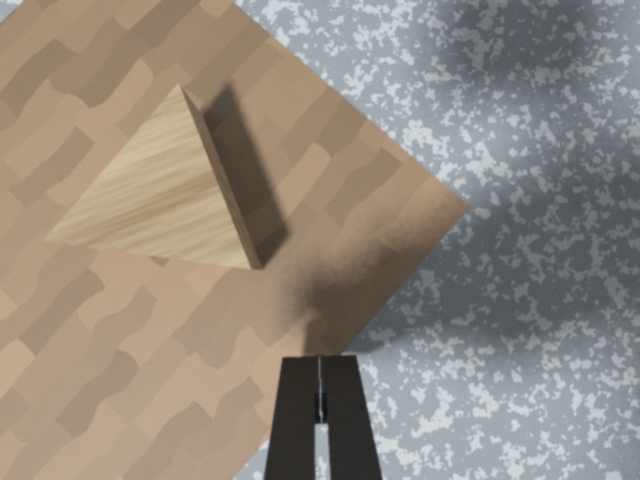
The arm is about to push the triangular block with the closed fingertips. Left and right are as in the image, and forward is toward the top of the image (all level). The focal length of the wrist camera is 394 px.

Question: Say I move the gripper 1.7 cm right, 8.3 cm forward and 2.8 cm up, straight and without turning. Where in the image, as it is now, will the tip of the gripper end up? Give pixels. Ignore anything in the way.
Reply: (371, 129)

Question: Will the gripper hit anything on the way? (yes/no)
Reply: no

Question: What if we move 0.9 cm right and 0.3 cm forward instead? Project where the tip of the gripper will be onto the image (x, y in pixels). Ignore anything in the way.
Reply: (344, 361)

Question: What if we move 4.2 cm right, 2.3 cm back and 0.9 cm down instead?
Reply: (424, 420)

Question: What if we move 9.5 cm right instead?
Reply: (566, 368)
